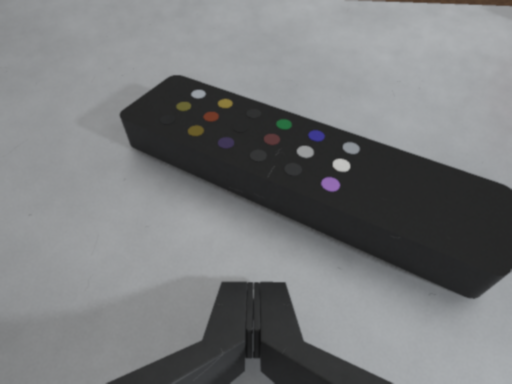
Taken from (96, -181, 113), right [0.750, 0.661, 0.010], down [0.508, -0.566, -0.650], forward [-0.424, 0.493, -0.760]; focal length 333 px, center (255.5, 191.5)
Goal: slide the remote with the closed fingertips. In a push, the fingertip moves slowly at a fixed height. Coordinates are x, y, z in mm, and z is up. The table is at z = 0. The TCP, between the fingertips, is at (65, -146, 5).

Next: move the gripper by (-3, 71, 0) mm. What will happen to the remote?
It slides, and turns counterclockwise by about 25° (seen from above).

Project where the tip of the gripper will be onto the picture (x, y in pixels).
(354, 175)
